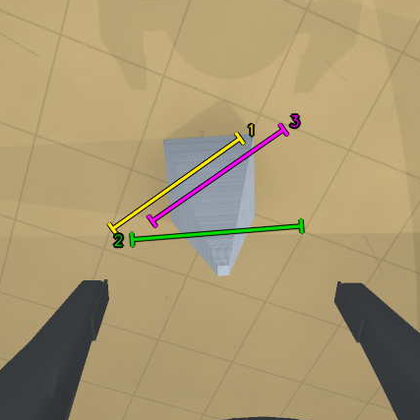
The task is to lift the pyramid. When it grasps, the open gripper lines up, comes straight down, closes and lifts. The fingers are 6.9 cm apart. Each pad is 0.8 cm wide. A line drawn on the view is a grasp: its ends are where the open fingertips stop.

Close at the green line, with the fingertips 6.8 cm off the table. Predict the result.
It's held firmly, and lifts cleanly.
